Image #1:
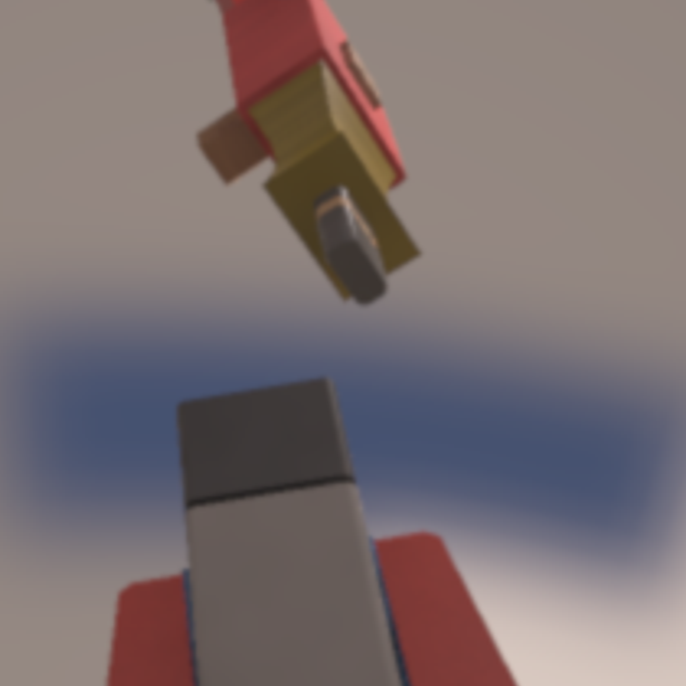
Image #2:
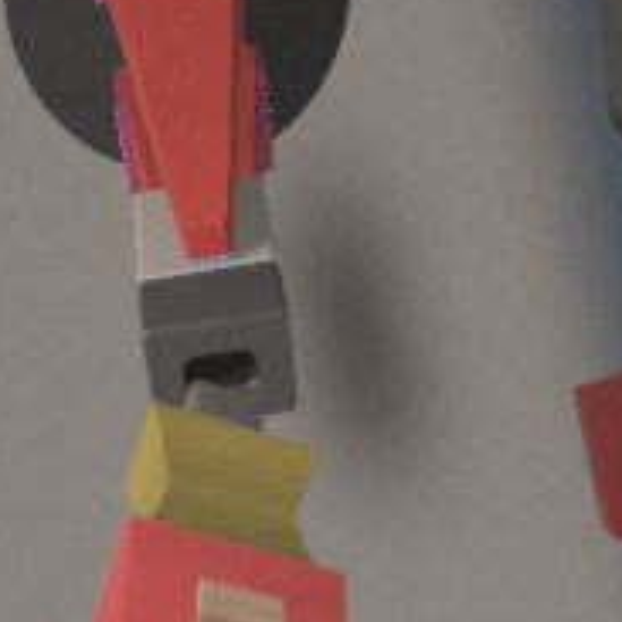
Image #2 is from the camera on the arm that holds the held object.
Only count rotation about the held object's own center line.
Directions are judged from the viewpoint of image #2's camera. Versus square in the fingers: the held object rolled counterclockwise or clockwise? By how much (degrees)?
Clockwise, 25°
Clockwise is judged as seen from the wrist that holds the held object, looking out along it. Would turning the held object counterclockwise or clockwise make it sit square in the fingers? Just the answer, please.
Counterclockwise
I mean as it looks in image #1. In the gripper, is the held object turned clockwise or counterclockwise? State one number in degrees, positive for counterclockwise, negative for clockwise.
25
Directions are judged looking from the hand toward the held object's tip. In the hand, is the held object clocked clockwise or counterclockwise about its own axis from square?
Clockwise
